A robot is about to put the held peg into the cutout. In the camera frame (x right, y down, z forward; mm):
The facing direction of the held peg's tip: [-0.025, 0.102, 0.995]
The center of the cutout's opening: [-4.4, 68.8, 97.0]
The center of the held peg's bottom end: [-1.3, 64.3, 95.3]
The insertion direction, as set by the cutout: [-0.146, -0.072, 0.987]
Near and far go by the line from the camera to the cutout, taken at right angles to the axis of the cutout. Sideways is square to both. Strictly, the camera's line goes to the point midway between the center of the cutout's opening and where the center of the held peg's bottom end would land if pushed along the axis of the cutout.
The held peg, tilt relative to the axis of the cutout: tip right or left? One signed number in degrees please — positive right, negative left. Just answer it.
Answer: +5

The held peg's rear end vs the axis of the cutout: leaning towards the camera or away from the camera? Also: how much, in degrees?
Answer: Towards, 11°

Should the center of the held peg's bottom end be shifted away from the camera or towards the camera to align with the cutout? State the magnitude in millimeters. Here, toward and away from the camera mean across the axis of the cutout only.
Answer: Away, 4.1 mm

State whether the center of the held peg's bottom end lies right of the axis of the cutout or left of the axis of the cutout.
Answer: Right
